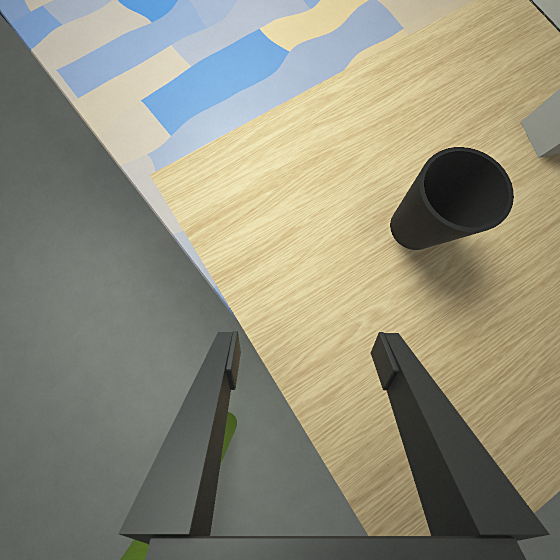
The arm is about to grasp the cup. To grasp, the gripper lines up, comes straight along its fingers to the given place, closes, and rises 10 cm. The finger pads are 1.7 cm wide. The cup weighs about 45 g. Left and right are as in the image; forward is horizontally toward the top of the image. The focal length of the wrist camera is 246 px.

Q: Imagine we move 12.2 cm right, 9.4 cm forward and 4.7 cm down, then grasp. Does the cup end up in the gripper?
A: Yes
